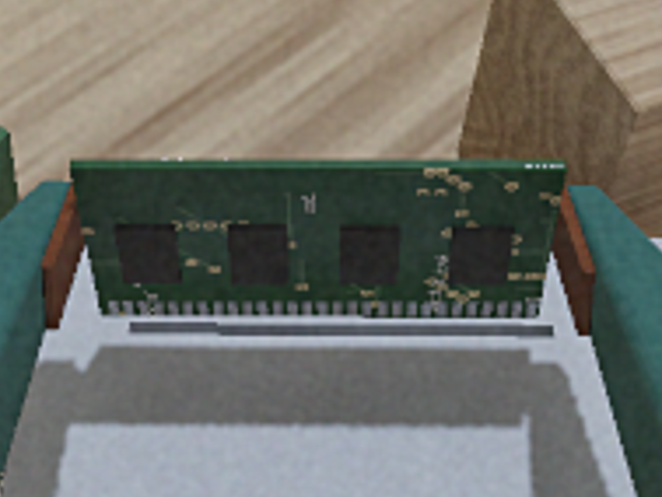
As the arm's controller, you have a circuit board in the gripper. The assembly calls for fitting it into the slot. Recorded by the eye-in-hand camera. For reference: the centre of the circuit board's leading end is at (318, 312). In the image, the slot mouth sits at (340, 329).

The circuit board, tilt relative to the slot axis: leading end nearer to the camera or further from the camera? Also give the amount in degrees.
0 deg
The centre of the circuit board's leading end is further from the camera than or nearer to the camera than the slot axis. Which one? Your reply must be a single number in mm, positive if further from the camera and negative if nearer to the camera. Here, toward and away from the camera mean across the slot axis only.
-1.4
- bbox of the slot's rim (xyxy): [132, 322, 549, 337]
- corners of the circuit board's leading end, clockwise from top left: (109, 306), (529, 308), (530, 319), (107, 317)
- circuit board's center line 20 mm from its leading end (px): (317, 229)
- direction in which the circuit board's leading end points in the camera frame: [0.01, 0.71, 0.70]
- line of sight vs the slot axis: 30 deg
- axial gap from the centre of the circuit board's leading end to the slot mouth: 6.8 mm
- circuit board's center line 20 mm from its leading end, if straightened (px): (318, 229)
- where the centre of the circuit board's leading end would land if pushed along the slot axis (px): (318, 338)
